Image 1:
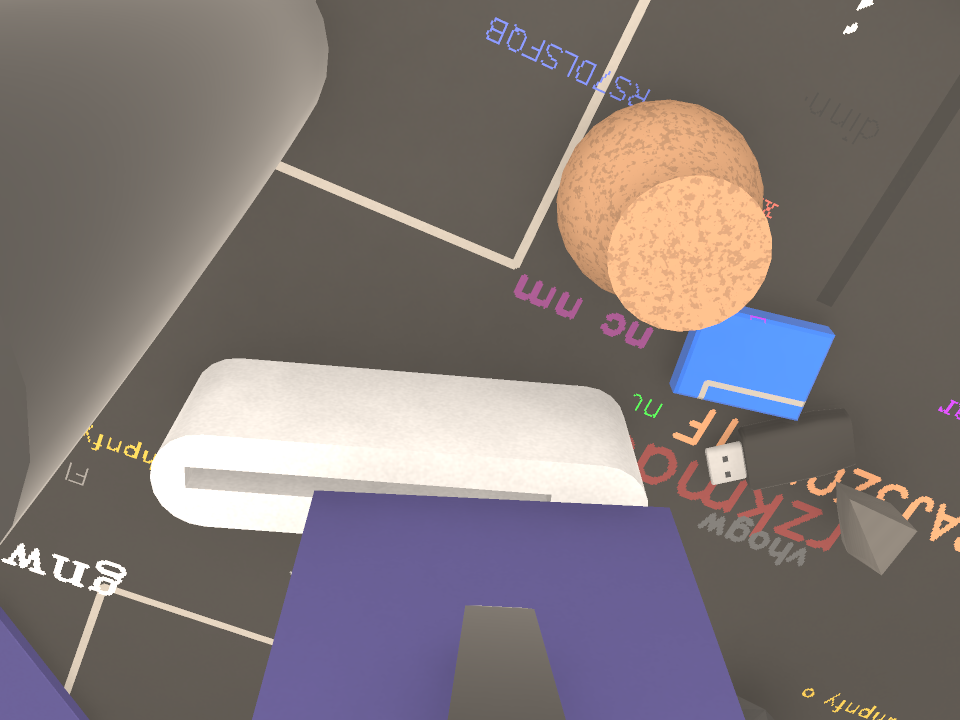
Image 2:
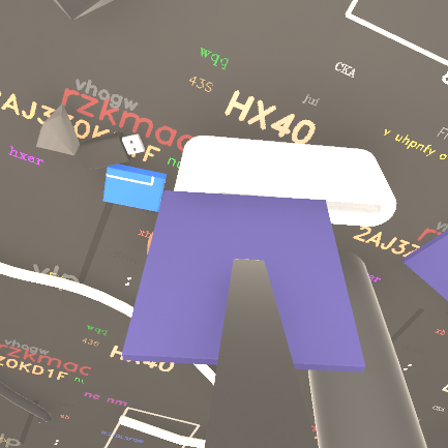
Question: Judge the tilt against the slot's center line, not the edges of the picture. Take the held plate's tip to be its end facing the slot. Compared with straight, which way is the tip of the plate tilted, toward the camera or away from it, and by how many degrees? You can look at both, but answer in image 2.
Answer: Toward the camera, 2°

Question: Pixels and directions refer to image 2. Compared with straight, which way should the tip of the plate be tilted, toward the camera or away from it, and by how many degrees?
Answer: Away from the camera, 2°

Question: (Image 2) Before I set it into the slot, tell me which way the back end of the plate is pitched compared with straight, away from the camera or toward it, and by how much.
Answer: Away from the camera by 2°

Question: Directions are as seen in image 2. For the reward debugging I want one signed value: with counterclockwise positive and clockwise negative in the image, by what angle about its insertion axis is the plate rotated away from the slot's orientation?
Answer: 2°

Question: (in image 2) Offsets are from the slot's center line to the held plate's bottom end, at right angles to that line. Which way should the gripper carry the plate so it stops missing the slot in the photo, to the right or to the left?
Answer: It should carry it to the right.

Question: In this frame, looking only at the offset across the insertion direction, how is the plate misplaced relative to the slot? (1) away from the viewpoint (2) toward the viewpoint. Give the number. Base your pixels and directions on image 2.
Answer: 2

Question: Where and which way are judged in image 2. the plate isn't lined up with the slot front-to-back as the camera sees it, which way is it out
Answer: forward, toward the camera
